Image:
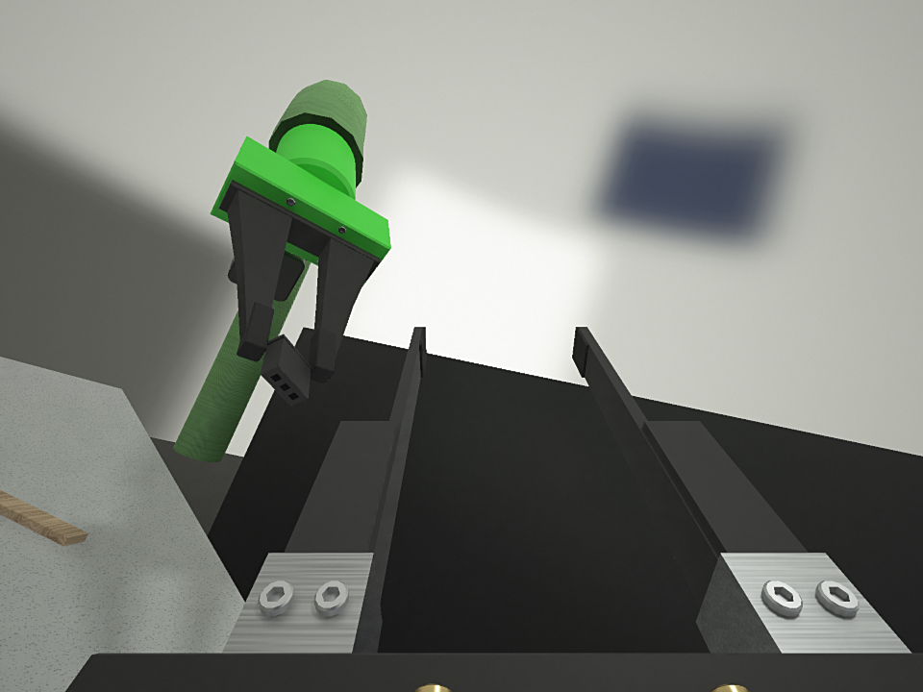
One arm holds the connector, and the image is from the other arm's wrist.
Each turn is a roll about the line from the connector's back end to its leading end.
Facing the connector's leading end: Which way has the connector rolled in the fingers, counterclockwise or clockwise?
Clockwise
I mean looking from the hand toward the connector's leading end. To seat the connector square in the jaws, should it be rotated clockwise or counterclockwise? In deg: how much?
Clockwise, 31°
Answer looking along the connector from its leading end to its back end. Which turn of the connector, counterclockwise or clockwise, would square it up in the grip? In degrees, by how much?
Counterclockwise, 31°
